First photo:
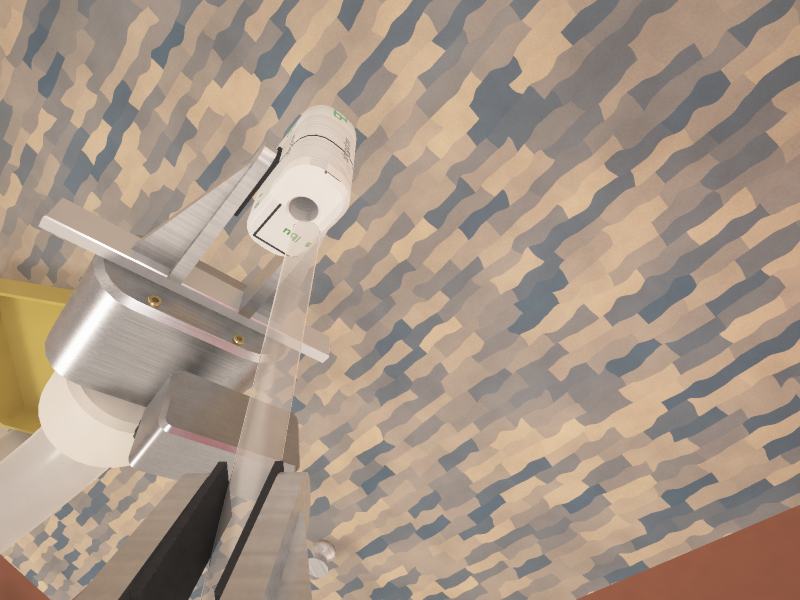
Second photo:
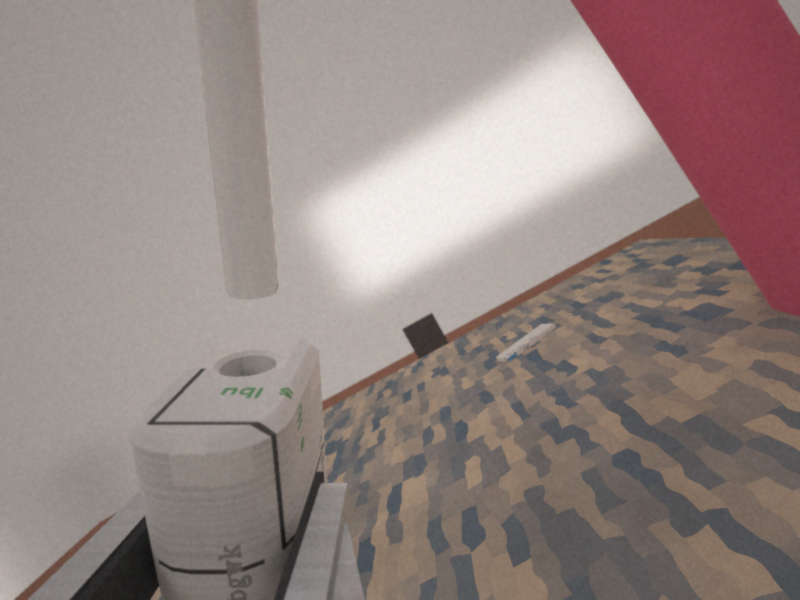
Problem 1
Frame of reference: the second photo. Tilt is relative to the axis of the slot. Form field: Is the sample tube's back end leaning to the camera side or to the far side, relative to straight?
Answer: The back end leans 2° to the camera side.
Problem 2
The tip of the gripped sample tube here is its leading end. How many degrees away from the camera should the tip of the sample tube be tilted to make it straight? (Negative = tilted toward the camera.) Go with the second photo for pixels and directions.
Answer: -2°
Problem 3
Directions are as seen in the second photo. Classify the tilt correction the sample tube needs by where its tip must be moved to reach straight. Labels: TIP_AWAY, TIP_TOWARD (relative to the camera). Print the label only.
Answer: TIP_TOWARD
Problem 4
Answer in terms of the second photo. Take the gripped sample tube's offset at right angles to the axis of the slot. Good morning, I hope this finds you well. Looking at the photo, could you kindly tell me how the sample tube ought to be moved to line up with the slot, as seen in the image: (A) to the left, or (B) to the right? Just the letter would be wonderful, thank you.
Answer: A
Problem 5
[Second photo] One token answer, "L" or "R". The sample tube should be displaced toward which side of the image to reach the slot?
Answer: L
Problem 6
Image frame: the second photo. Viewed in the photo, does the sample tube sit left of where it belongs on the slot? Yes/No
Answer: No
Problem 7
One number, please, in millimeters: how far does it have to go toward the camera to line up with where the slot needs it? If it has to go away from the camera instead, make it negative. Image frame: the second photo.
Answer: +2.0 mm
